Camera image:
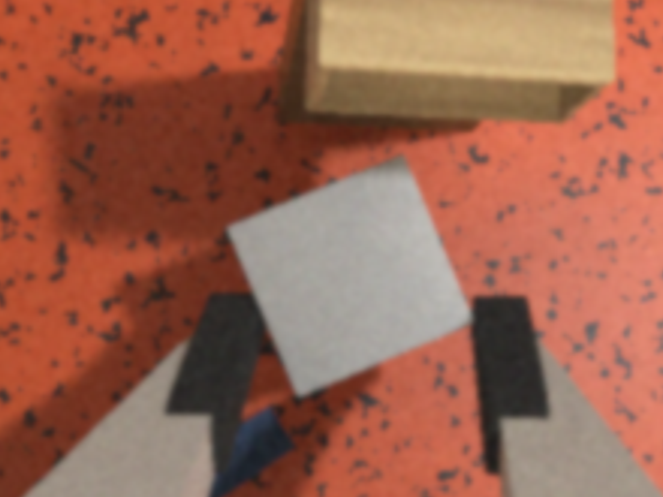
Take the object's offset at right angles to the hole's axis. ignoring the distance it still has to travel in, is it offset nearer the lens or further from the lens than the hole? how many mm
further from the lens, 30.5 mm

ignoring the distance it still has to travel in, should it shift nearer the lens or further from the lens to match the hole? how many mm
nearer the lens, 30.5 mm

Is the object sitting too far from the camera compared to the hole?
Yes

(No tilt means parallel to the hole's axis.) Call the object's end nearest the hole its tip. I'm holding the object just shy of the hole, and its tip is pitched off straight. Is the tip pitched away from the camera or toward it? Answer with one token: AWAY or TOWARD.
TOWARD

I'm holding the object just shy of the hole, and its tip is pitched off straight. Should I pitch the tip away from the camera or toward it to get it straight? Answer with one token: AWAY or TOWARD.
AWAY

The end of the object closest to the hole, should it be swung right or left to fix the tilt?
It should be swung right.

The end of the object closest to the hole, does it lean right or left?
It leans left.

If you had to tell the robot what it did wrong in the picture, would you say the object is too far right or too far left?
I'd say it's too far left.

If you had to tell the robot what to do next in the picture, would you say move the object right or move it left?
I'd say move it right.
